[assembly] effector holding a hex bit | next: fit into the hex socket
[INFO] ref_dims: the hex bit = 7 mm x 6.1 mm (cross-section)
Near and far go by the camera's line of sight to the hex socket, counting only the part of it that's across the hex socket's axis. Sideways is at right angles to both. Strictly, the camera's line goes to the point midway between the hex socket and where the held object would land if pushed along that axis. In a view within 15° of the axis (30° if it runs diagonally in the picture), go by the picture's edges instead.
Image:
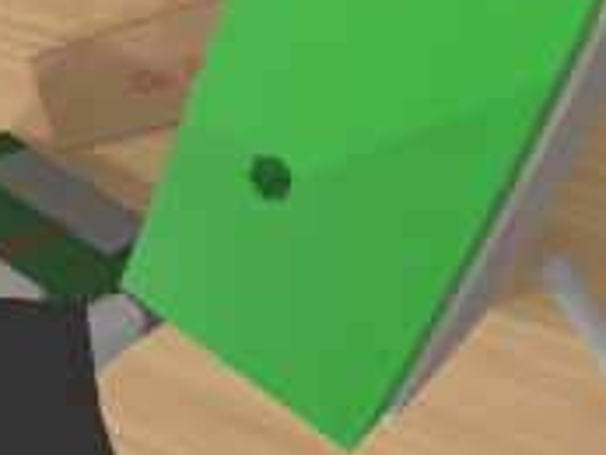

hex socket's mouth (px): (270, 178)
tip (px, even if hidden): (123, 315)
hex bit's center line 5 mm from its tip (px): (100, 332)
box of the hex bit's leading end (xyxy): [105, 295, 142, 336]
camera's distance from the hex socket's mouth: 17.5 cm
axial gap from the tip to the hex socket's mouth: 42 mm
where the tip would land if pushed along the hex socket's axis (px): (288, 207)
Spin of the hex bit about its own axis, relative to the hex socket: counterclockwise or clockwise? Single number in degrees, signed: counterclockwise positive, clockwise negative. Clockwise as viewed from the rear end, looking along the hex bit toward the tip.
15
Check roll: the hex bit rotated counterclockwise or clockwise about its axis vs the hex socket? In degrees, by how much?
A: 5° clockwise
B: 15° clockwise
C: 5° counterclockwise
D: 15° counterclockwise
D
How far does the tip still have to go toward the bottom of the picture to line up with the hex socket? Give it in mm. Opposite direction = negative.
-5
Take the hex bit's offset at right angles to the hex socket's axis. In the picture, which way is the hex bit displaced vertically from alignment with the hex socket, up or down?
Down
